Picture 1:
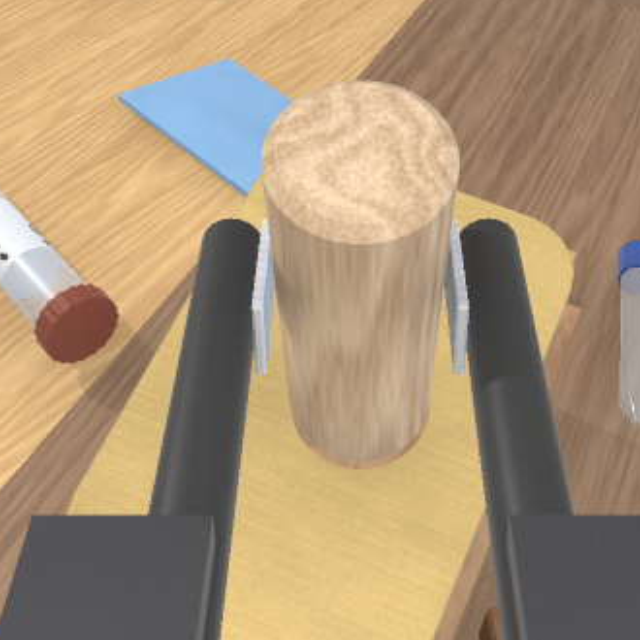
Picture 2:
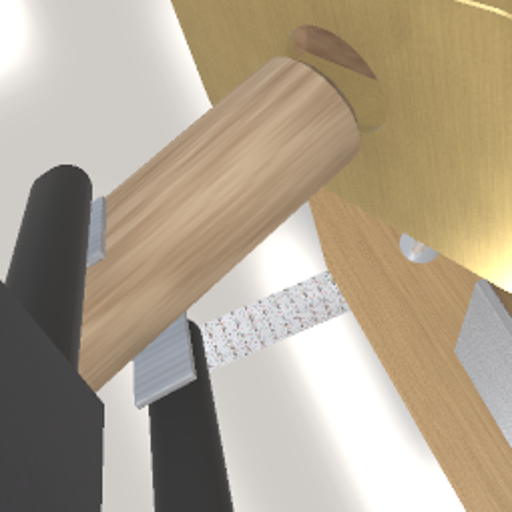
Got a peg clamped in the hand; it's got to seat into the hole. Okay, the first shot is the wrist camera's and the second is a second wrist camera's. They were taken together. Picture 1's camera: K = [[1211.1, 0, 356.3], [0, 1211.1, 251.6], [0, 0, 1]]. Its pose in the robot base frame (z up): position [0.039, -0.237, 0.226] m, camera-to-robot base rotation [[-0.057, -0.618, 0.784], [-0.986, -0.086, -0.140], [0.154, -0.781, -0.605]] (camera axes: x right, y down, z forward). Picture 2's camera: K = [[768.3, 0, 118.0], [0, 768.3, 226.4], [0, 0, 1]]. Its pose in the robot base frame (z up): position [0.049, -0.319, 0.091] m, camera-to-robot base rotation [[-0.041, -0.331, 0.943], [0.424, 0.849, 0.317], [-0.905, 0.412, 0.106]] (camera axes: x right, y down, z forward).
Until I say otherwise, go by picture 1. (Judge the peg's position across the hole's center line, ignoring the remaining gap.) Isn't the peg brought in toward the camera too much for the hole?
Yes
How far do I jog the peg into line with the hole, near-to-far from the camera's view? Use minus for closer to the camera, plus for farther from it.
+2.9 mm
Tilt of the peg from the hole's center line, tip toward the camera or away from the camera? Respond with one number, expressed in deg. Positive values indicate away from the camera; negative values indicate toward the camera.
1
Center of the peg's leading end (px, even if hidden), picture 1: (359, 399)
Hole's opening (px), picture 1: (360, 403)
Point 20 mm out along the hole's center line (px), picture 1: (360, 359)
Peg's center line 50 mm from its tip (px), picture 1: (359, 275)
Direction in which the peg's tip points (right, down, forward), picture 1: [0.00, 0.50, 0.86]
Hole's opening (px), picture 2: (333, 80)
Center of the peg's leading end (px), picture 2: (315, 105)
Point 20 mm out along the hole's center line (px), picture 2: (266, 138)
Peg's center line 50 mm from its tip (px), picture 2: (138, 260)
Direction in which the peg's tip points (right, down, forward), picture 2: [0.74, -0.64, 0.20]
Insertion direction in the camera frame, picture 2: [0.75, -0.64, 0.18]
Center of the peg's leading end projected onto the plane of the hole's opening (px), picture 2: (342, 81)
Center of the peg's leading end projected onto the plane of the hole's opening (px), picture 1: (358, 416)
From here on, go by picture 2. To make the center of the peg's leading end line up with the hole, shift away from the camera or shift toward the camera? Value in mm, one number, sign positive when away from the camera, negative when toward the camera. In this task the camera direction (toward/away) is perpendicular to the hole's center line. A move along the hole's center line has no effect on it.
2.5
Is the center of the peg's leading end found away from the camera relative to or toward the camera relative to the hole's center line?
Toward
